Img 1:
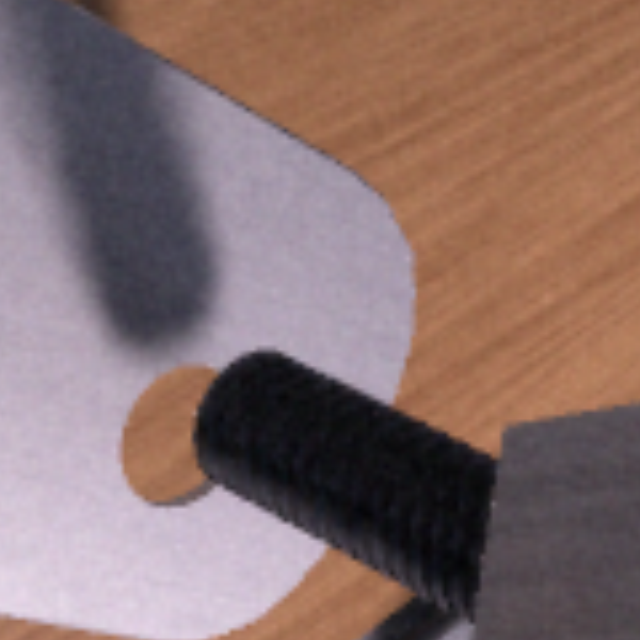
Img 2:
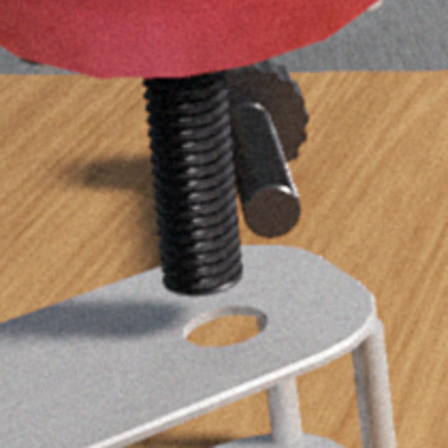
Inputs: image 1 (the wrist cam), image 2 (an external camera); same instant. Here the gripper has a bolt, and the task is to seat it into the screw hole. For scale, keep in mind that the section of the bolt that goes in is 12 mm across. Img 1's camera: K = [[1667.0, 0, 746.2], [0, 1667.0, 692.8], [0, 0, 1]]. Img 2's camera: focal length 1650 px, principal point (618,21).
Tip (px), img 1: (248,418)
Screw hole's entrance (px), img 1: (184,437)
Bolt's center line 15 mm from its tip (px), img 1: (387,490)
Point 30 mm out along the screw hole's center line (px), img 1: (452,577)
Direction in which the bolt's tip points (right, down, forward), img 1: [-0.82, -0.43, 0.39]
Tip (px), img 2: (203,280)
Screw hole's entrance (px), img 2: (225,325)
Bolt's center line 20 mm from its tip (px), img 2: (191,154)
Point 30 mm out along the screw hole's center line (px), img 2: (199,137)
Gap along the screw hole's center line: 6.4 mm
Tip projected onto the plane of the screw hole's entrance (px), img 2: (209,318)
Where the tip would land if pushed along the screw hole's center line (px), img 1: (194,391)
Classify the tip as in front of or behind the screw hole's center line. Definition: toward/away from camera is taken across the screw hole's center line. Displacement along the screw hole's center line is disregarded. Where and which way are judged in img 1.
In front
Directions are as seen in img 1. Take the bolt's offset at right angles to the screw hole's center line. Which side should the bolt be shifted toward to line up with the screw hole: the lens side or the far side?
the far side
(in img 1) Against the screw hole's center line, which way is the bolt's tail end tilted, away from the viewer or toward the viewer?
Away
